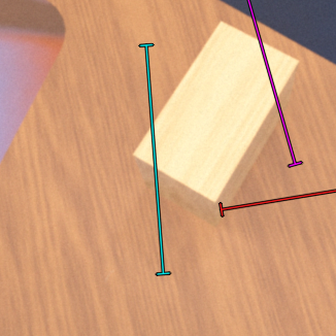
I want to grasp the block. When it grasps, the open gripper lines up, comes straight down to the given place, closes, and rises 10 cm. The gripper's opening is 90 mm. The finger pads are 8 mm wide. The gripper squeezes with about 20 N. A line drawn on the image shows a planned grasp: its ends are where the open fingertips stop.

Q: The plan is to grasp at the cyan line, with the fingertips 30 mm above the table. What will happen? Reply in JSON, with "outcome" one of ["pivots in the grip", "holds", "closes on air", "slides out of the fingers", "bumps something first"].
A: {"outcome": "slides out of the fingers"}
